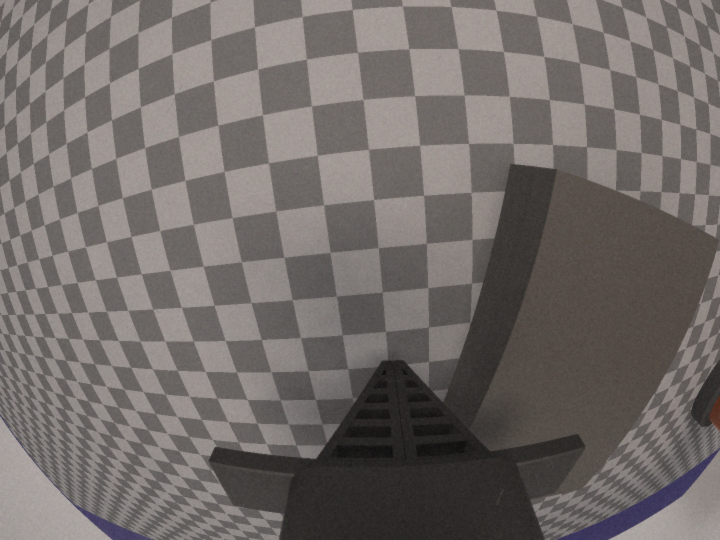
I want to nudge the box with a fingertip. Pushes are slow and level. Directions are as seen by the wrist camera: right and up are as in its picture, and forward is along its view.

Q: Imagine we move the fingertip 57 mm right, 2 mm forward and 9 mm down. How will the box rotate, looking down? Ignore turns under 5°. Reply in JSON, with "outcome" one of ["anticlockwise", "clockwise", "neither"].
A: {"outcome": "neither"}
